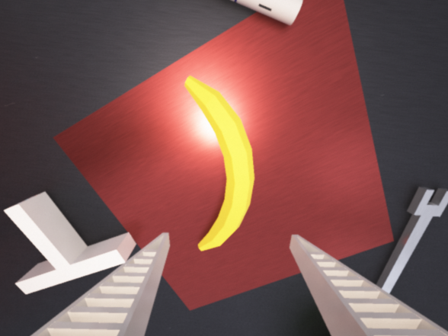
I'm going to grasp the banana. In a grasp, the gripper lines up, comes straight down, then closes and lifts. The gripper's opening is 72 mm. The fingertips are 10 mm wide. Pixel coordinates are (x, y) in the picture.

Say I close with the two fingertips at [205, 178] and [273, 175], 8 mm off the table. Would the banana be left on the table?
No
